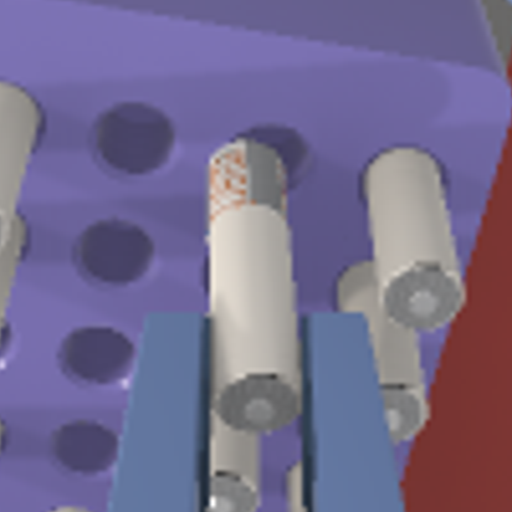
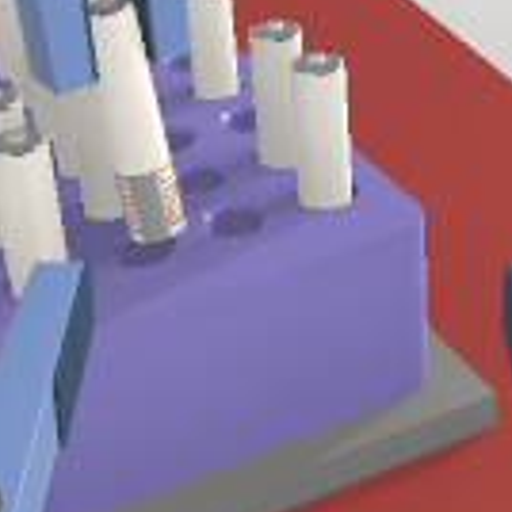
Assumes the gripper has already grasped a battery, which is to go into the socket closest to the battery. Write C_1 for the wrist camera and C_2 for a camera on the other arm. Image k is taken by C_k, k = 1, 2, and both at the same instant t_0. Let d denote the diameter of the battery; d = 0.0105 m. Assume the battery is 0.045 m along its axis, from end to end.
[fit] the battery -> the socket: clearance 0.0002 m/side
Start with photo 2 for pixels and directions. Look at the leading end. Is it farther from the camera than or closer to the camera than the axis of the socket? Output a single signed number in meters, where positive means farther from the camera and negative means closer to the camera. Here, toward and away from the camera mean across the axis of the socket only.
0.0008
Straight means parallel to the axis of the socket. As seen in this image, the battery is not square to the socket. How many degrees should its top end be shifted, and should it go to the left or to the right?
6 degrees, to the right
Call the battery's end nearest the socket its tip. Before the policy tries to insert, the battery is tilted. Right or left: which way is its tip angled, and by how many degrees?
Right, 6 degrees
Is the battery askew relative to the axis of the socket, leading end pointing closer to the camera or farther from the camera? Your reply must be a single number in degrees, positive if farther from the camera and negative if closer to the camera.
-7
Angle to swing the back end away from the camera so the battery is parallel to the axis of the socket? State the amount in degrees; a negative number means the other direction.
-7
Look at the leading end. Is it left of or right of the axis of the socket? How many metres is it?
Right, 0.0035 m
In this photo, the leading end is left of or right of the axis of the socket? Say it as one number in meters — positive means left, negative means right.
-0.0035
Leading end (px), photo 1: (245, 169)
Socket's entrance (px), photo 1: (270, 165)
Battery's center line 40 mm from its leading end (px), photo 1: (256, 381)
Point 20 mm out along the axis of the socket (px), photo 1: (271, 243)
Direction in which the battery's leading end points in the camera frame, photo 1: [-0.04, -0.56, 0.83]
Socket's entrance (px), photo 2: (141, 247)
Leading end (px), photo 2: (158, 230)
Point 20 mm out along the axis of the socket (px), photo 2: (128, 152)
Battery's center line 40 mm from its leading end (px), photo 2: (108, 28)
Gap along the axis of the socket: 0.0025 m
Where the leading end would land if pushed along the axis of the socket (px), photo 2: (160, 242)
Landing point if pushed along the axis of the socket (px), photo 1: (245, 160)
